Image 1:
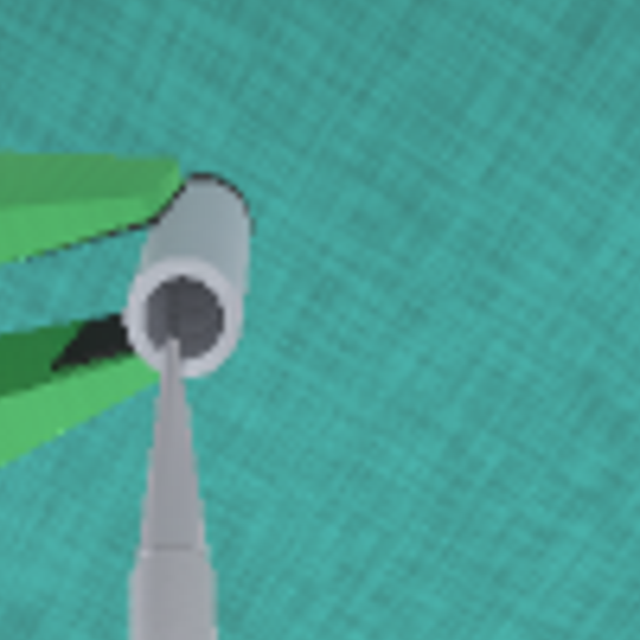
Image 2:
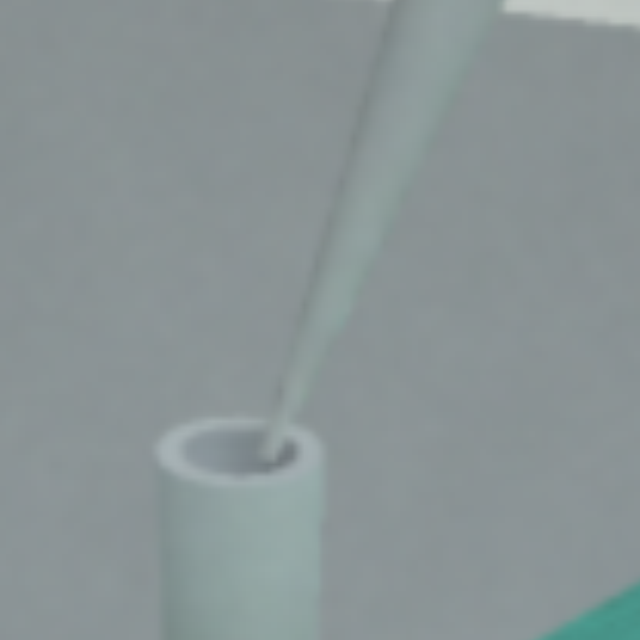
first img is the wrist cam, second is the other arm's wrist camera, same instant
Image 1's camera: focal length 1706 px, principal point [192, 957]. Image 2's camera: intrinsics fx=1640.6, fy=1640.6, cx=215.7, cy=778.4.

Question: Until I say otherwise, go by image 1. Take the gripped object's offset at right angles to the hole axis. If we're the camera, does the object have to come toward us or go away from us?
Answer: toward us
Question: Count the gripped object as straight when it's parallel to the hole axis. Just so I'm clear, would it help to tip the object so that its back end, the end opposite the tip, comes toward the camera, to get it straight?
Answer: Yes
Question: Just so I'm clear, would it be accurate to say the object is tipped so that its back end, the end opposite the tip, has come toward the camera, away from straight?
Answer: No
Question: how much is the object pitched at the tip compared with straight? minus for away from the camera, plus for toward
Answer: +17°
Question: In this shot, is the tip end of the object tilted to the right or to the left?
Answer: It's tilted to the left.
